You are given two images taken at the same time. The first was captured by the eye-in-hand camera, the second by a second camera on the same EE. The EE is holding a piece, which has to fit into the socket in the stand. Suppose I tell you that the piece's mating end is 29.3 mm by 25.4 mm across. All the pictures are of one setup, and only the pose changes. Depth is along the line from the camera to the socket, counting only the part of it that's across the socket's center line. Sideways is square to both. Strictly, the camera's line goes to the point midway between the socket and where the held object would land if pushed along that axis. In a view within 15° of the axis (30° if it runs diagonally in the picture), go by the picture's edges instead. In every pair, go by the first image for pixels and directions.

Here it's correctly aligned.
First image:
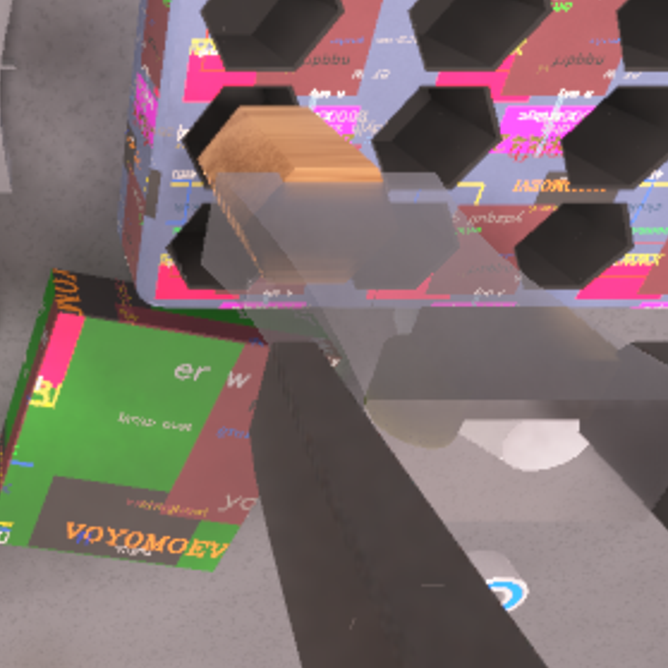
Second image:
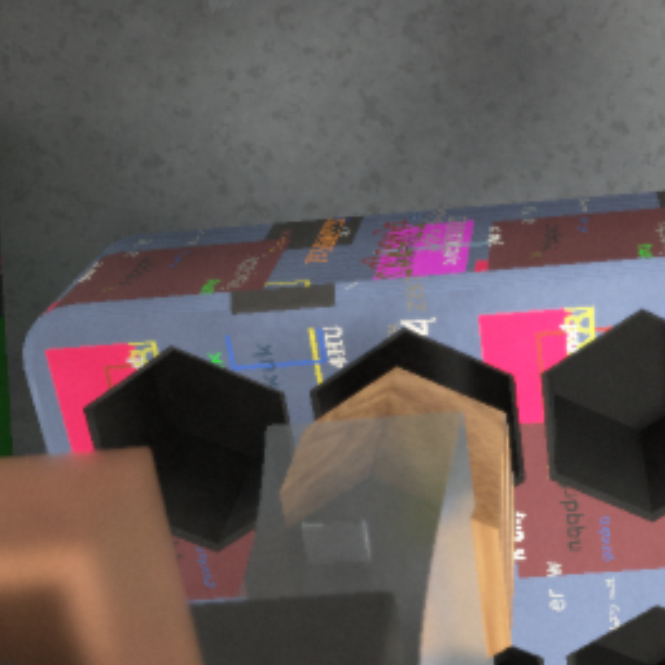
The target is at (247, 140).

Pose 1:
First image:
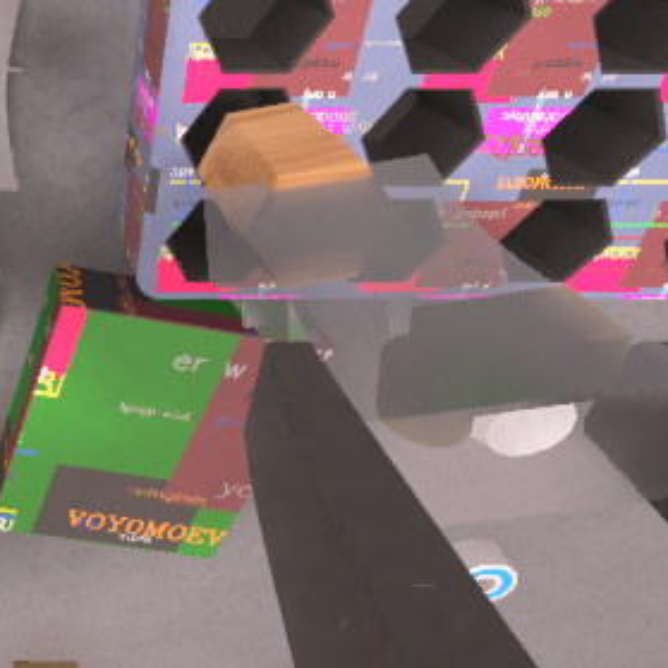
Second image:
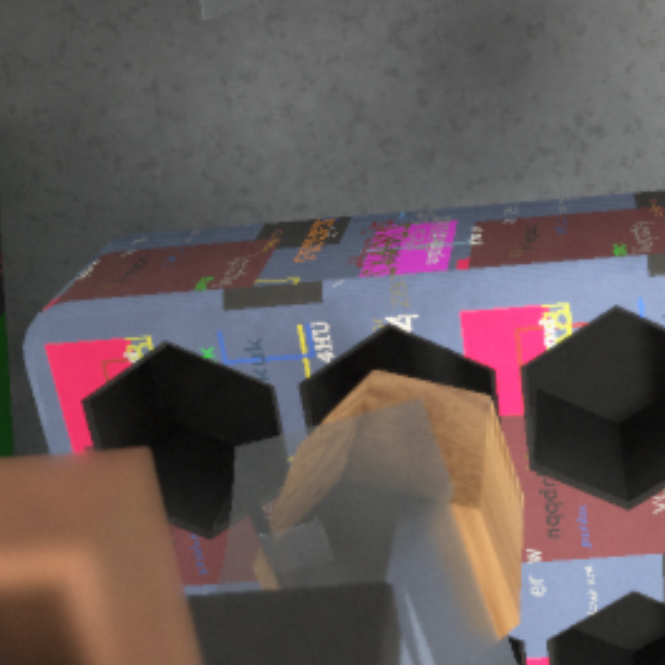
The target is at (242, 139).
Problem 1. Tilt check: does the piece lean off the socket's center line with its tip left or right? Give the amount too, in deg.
0°
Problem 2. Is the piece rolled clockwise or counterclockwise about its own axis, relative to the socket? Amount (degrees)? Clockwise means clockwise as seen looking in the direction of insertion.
Counterclockwise, 11°
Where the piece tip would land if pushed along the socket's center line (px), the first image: (236, 128)

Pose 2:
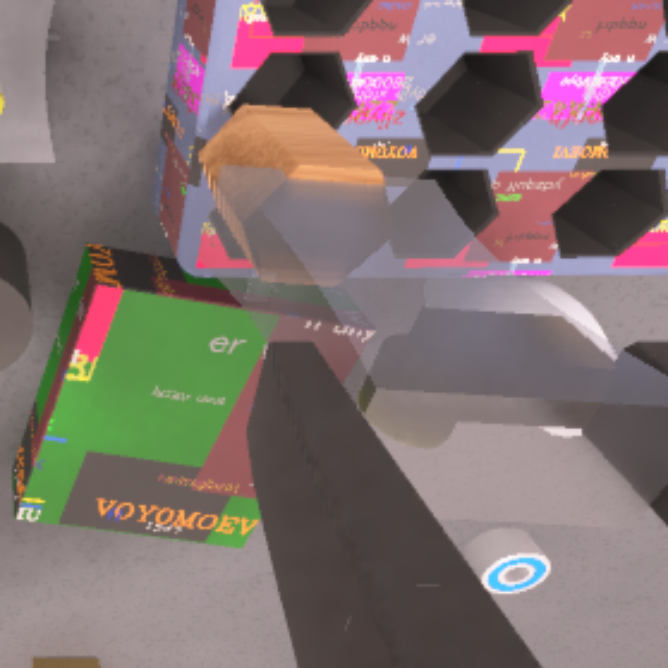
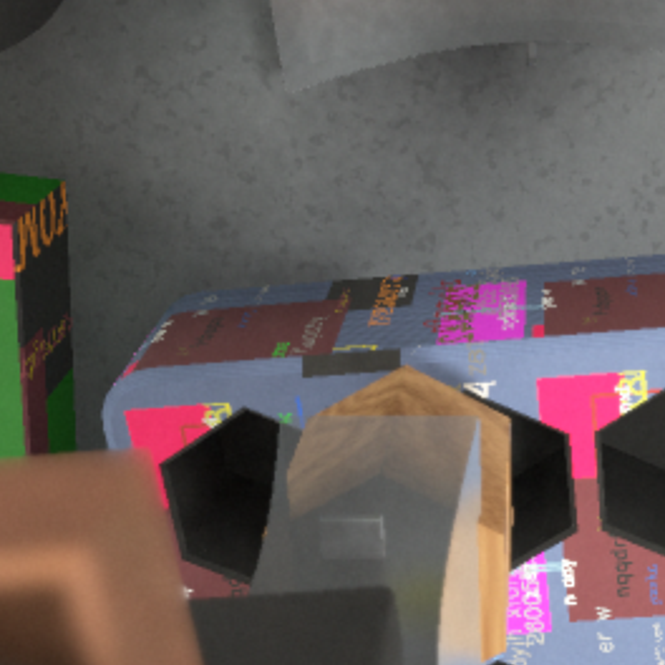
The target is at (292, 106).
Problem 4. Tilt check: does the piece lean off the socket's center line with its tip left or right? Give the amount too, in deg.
0°
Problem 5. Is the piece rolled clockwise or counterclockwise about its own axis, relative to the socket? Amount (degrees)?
Clockwise, 5°
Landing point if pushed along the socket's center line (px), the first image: (238, 131)

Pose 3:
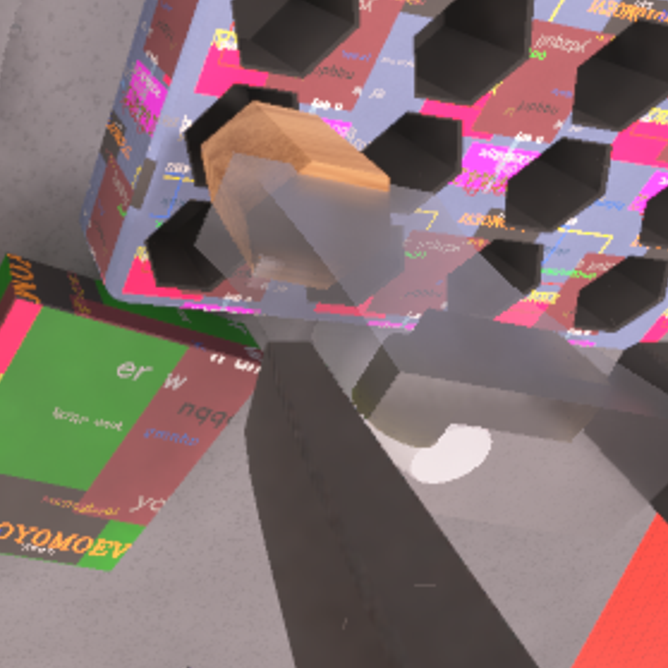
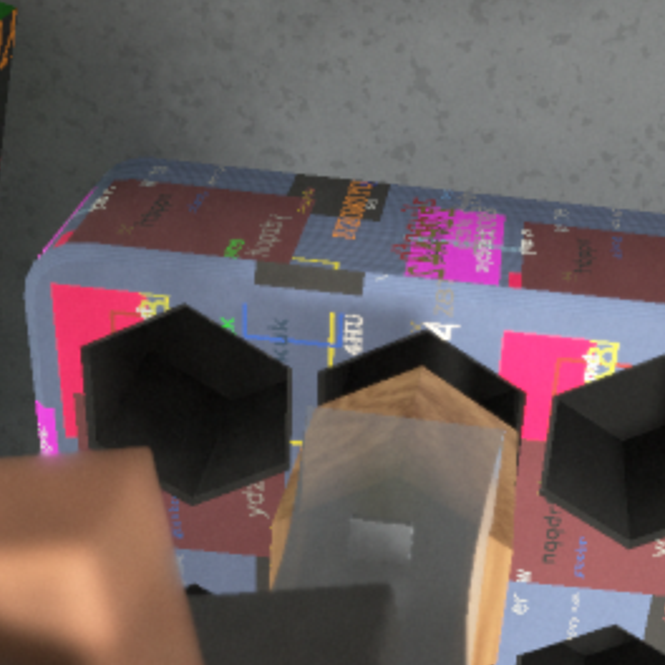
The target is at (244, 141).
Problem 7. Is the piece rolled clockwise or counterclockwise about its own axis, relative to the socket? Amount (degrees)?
Clockwise, 1°
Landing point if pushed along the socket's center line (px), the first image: (244, 141)

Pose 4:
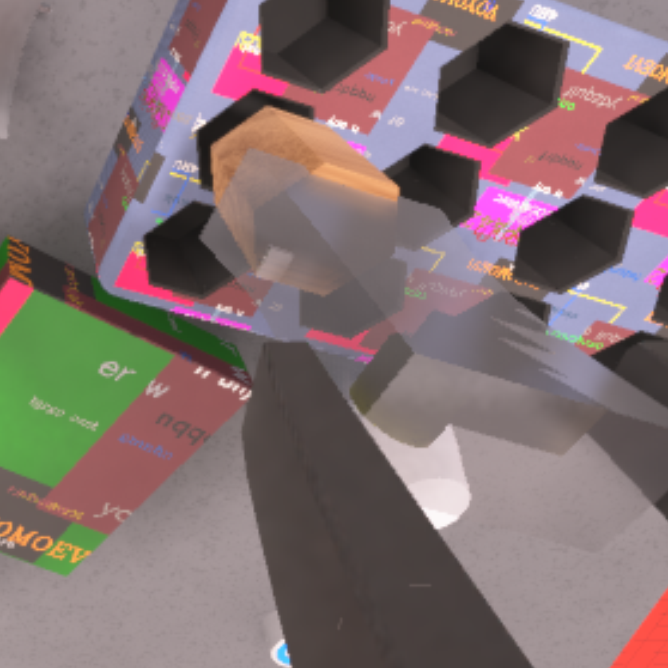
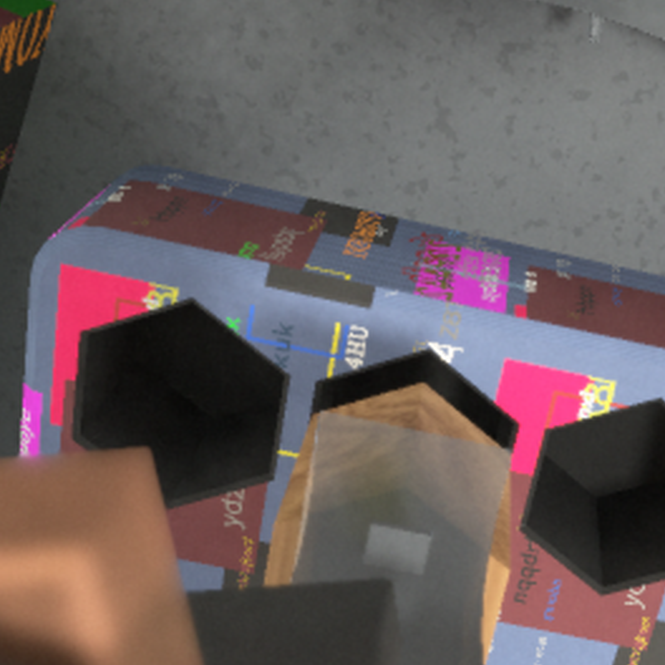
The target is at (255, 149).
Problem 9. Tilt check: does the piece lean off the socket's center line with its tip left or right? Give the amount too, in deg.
0°
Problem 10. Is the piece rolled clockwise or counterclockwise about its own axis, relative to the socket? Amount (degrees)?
0°
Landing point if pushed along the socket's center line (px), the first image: (256, 149)

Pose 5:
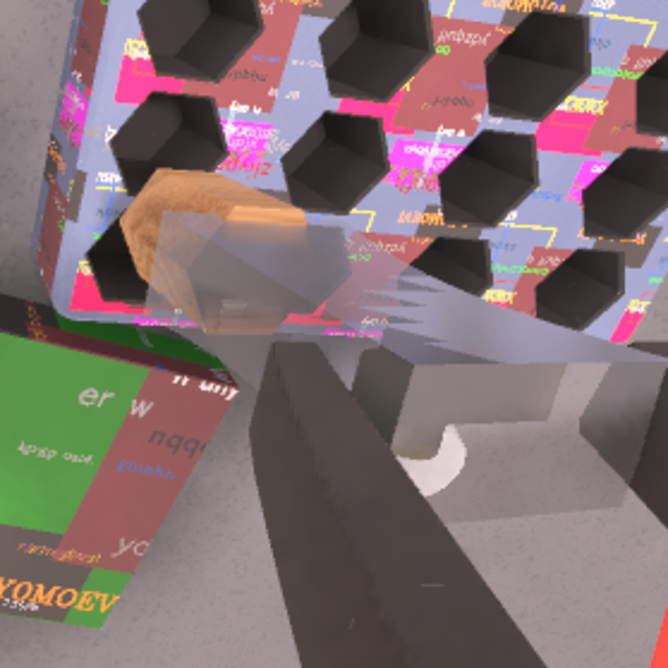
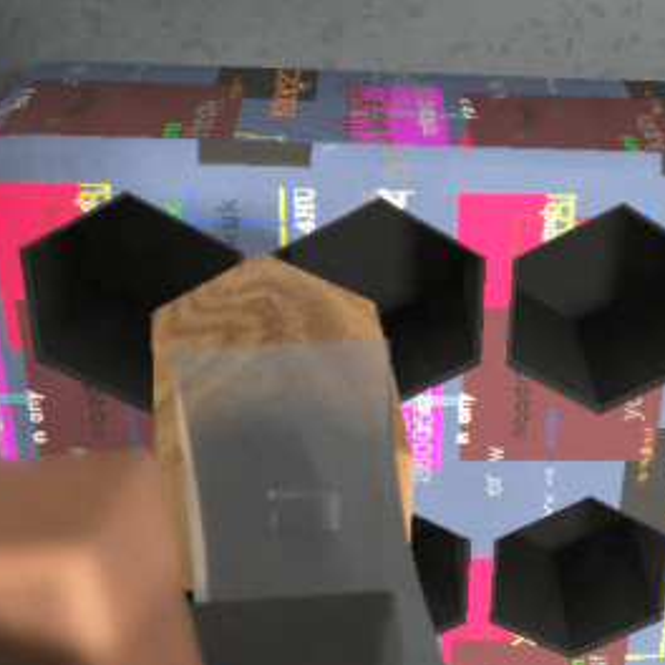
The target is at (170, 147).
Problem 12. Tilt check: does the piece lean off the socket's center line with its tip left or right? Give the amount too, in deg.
Left, 10°
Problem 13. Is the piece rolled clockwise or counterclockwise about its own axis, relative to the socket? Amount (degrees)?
0°
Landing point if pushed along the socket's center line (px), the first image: (153, 198)
